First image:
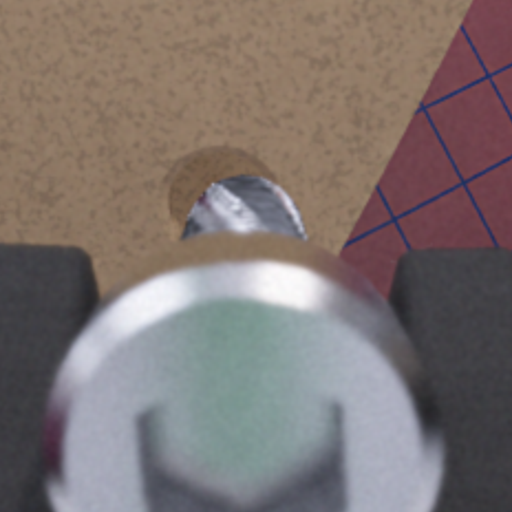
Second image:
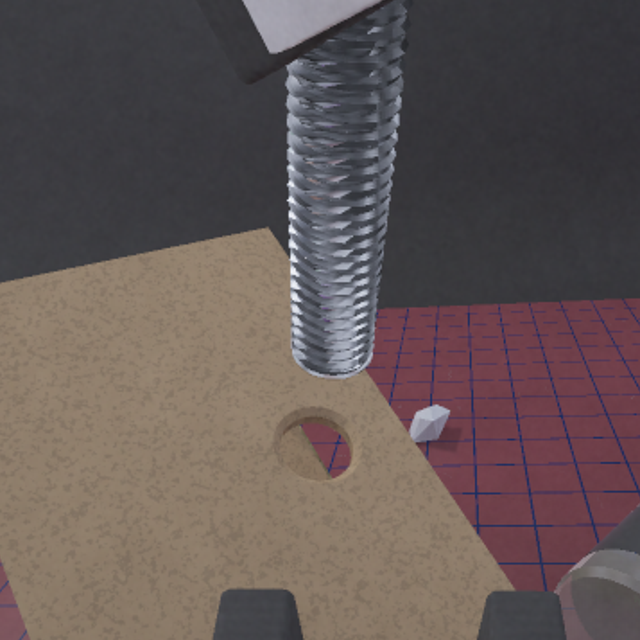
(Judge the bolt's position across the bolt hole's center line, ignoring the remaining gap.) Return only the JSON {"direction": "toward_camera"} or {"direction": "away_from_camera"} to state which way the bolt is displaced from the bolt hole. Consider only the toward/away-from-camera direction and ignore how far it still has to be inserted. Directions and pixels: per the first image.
{"direction": "toward_camera"}

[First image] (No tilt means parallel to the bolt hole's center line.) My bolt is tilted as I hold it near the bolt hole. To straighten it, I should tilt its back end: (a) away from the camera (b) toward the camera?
a

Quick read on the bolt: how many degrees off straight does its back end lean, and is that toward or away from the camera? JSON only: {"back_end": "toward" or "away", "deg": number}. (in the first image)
{"back_end": "toward", "deg": 10}

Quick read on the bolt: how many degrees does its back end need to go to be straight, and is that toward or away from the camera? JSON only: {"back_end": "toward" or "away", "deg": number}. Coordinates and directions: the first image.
{"back_end": "away", "deg": 10}

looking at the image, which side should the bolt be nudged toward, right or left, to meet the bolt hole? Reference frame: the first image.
left
